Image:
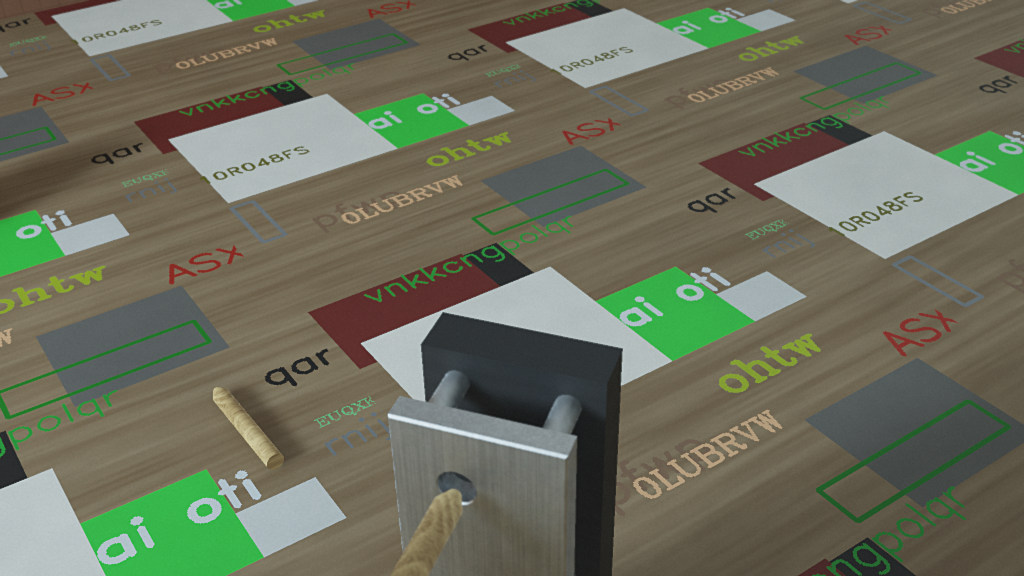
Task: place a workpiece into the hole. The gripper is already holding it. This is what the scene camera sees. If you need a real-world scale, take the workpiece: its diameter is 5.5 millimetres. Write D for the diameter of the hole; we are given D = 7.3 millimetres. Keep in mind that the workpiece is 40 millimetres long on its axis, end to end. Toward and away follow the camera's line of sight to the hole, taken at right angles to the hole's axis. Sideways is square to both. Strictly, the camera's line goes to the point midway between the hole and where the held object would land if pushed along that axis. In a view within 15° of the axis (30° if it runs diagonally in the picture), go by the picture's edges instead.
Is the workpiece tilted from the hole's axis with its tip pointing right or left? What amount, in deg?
0°
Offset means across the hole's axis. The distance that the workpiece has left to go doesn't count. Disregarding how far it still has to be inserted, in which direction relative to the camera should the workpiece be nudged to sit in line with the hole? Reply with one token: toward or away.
away
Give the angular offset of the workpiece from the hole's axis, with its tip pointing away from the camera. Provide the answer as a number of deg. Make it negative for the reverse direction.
1
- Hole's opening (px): (456, 488)
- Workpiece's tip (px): (455, 493)
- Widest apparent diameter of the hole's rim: 41 px
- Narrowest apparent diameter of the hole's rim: 27 px
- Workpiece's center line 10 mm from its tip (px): (432, 534)
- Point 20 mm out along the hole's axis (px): (410, 571)
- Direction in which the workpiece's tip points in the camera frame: [0.34, -0.54, 0.77]
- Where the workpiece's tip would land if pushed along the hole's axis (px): (459, 486)
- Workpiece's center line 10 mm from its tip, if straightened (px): (432, 534)
